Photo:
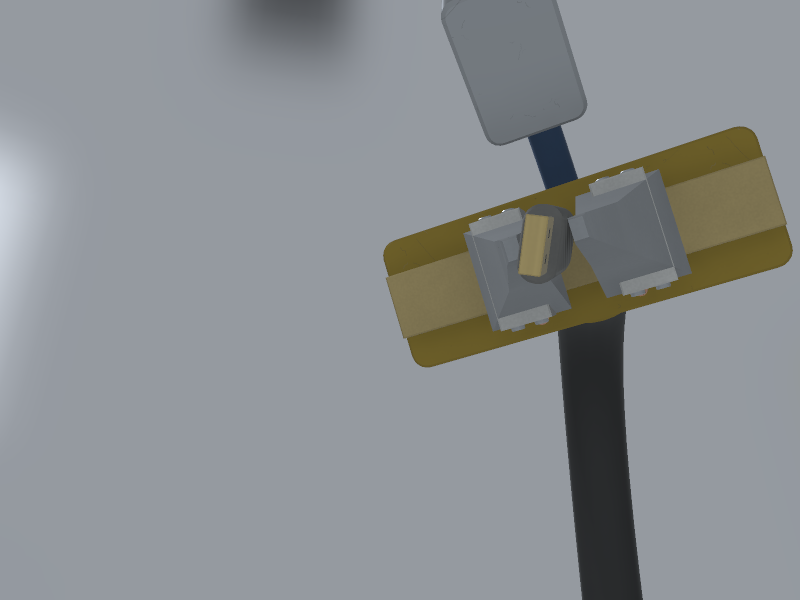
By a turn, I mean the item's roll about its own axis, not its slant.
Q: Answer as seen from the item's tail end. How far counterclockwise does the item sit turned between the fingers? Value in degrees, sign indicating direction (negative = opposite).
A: 25
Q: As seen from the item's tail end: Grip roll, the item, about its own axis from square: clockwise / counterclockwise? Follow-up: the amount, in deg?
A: counterclockwise, 25 degrees
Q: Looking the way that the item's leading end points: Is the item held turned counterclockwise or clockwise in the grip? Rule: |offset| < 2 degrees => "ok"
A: counterclockwise
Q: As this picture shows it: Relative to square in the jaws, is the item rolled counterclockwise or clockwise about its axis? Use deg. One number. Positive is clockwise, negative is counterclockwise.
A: 25
